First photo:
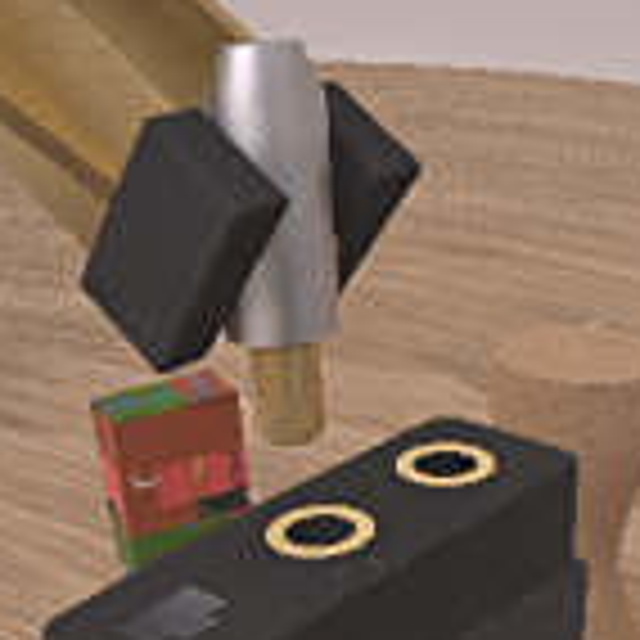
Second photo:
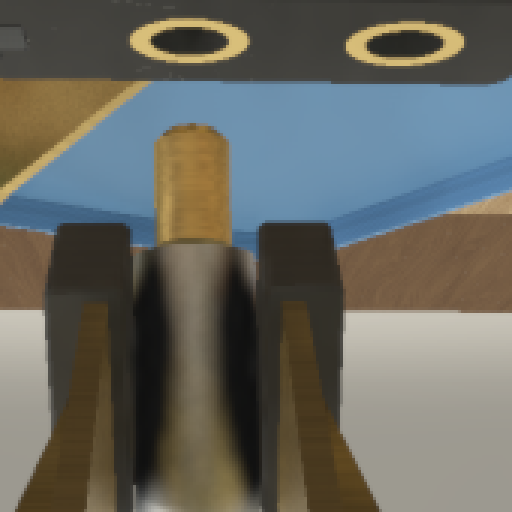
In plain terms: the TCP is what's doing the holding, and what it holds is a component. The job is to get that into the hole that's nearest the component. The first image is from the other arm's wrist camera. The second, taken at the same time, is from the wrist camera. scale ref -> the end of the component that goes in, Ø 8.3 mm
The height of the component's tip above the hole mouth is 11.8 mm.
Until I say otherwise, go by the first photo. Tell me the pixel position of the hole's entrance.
(320, 530)
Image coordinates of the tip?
(291, 437)
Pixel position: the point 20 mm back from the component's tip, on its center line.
(278, 280)
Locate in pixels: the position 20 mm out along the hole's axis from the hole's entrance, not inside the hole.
(307, 381)
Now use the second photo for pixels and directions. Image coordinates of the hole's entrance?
(189, 41)
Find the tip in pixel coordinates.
(191, 132)
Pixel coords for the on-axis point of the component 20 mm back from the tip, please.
(194, 313)
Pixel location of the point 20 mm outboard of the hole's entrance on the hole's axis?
(189, 215)
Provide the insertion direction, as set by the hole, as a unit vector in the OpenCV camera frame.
[-0.01, -0.99, 0.14]
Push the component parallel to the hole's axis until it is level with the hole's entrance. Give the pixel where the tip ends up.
(191, 28)
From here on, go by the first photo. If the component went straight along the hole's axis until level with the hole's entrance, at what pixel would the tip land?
(299, 522)
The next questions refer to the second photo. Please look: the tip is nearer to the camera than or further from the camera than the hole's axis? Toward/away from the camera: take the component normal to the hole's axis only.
Nearer
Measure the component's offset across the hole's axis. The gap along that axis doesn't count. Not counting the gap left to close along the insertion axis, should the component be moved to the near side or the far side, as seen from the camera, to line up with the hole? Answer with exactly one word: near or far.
far
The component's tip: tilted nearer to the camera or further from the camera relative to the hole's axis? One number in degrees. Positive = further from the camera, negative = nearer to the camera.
0.4
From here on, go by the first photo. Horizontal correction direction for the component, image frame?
right
